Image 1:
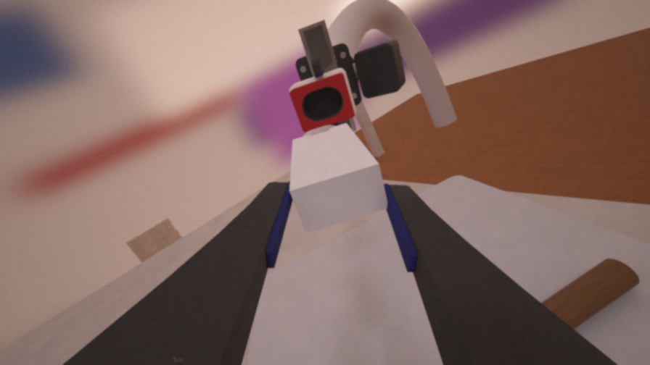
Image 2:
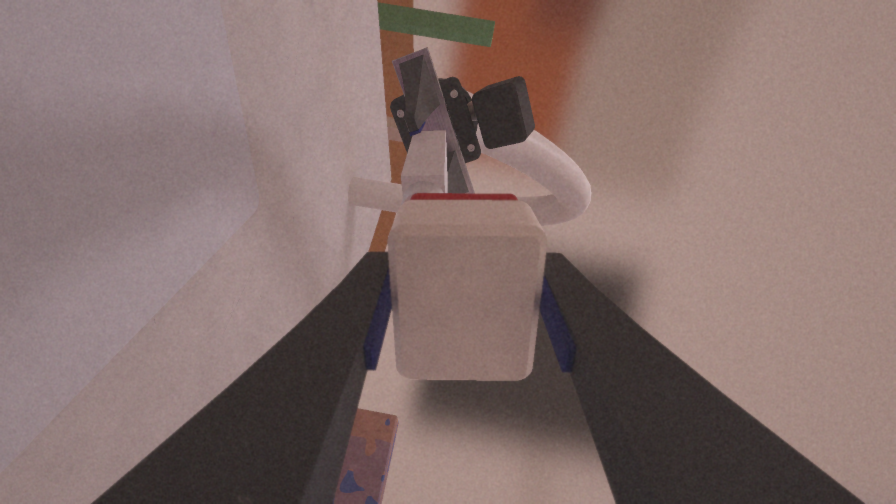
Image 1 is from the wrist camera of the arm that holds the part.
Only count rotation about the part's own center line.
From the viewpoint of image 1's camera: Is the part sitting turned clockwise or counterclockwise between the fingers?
Counterclockwise
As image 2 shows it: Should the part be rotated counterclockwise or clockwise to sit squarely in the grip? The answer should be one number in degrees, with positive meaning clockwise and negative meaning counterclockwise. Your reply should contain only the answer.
-17
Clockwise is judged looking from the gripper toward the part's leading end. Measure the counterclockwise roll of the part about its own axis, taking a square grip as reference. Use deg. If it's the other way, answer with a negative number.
17
